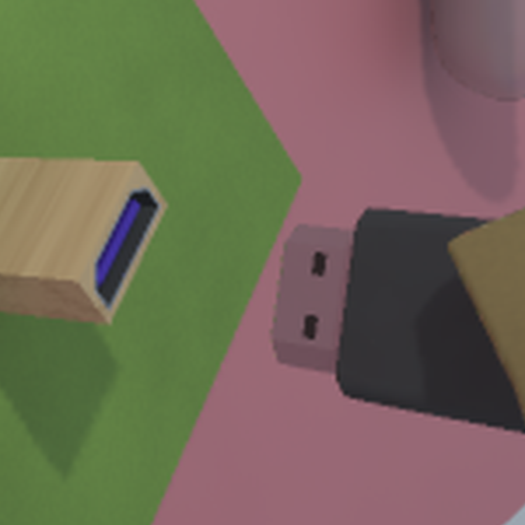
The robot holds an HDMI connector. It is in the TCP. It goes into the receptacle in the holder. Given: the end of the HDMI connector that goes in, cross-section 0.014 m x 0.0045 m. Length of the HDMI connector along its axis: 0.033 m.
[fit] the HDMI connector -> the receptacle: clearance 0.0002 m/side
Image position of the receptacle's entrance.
[124, 241]
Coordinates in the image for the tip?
[288, 293]
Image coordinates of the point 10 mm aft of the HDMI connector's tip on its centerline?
[381, 307]
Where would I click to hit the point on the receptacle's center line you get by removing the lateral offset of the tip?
[304, 255]
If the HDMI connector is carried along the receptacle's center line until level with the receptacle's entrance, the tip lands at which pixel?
[107, 276]
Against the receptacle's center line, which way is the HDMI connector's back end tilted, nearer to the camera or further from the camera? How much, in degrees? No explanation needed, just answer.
2 degrees nearer
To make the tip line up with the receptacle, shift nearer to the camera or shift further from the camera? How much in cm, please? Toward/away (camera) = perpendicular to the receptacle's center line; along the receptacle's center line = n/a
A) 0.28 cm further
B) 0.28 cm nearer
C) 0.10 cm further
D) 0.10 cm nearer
A
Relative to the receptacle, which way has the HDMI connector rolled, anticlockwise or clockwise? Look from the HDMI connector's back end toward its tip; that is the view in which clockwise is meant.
anticlockwise
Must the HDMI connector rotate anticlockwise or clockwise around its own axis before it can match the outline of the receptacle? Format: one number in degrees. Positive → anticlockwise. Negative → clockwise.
-29
